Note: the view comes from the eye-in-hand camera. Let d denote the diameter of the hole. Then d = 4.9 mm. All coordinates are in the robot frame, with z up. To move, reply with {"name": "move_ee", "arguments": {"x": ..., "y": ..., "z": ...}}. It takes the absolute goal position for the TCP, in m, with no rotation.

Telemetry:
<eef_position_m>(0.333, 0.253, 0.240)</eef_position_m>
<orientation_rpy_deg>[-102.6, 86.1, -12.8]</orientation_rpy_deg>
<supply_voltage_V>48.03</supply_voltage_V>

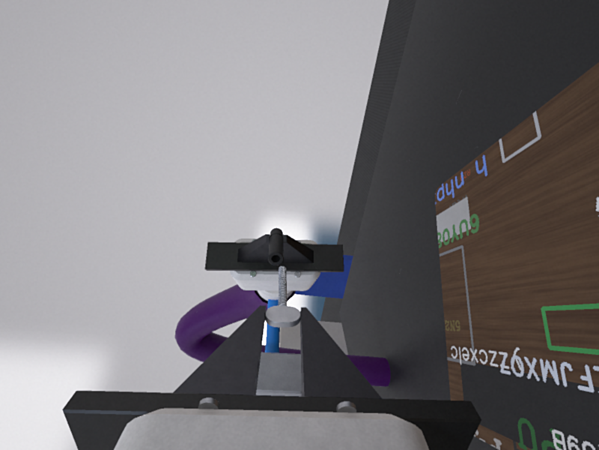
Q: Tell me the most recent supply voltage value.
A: 48.03 V

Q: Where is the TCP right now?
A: (0.333, 0.253, 0.240)
